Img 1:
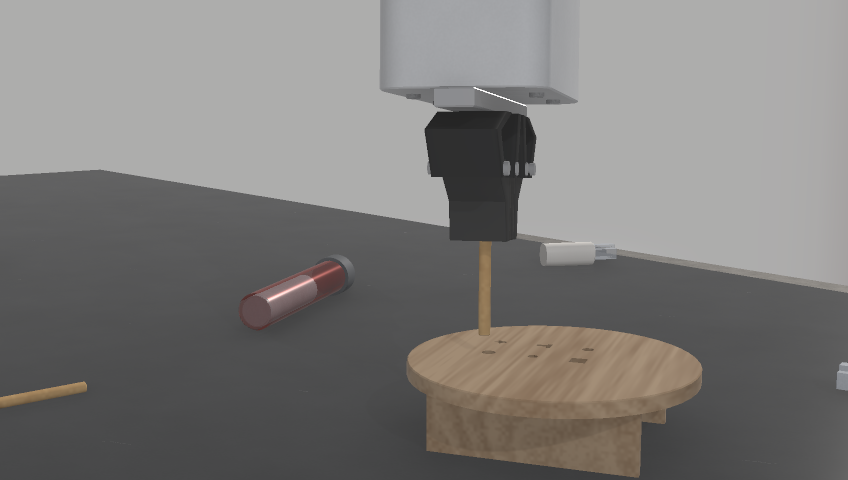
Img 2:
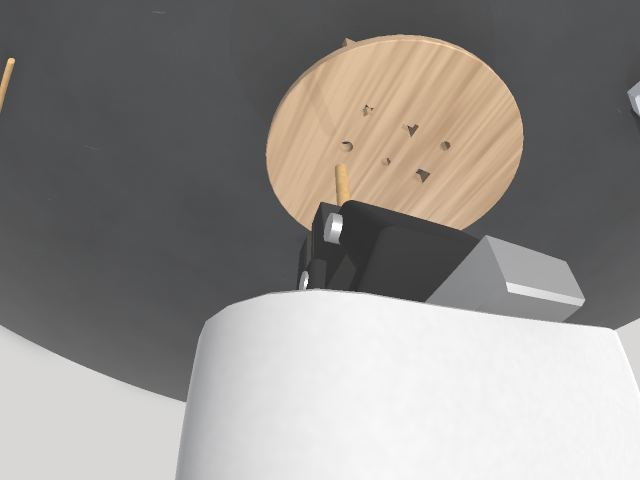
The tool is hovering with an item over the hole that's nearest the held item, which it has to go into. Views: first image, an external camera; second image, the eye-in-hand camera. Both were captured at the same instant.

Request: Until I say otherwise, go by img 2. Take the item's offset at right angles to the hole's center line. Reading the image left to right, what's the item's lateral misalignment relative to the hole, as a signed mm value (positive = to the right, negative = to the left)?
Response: -2.3 mm

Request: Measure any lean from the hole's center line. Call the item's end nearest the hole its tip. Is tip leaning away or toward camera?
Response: away

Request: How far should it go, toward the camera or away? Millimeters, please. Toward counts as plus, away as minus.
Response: +3.6 mm
